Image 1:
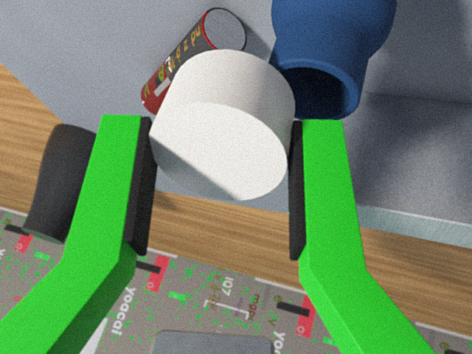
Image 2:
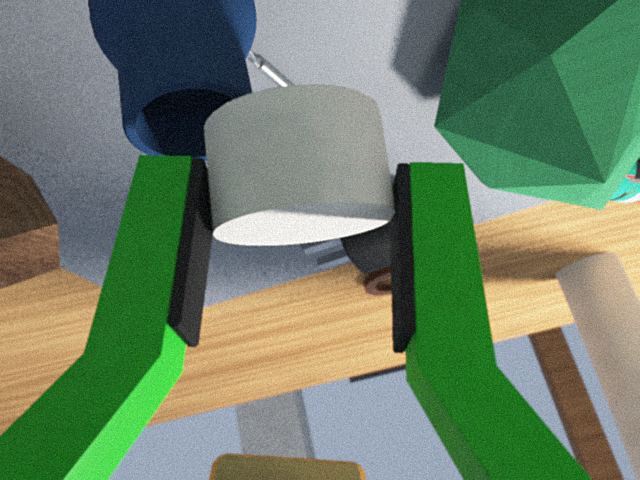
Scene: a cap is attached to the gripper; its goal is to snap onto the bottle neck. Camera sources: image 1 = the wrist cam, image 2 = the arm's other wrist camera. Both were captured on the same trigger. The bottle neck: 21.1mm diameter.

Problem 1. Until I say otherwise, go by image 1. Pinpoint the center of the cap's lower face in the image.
(232, 103)
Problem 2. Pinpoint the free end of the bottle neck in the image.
(309, 95)
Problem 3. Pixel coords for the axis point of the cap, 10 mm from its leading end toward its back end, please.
(223, 135)
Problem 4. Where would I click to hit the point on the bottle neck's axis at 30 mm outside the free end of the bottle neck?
(274, 223)
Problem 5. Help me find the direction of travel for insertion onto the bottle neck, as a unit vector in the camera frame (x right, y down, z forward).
[0.28, -0.88, 0.39]
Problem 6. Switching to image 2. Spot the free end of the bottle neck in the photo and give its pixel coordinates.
(192, 126)
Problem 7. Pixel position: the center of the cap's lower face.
(293, 123)
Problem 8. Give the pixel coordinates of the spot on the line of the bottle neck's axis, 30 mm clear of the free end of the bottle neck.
(218, 299)
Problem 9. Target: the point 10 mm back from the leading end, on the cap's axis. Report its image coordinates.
(300, 186)
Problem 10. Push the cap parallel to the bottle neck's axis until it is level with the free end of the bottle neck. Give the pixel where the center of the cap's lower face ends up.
(287, 98)
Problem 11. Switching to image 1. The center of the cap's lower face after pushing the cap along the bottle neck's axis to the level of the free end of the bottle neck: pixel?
(239, 85)
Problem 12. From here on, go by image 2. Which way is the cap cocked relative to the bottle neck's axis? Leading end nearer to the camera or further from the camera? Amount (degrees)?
15° nearer
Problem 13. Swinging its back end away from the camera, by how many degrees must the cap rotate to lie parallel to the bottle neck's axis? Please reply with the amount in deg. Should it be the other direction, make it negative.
-15
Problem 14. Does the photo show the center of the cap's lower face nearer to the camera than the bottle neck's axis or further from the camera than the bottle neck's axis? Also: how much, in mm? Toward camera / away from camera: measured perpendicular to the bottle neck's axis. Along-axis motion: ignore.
2.7 mm nearer
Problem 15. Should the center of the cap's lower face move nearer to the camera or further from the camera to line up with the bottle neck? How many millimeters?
2.7 mm further
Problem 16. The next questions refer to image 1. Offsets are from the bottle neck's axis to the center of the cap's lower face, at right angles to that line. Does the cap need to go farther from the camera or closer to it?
Closer to the camera, by 4.2 mm.
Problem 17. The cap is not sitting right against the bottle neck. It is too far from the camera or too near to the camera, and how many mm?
Too far from the camera, by 4.2 mm.
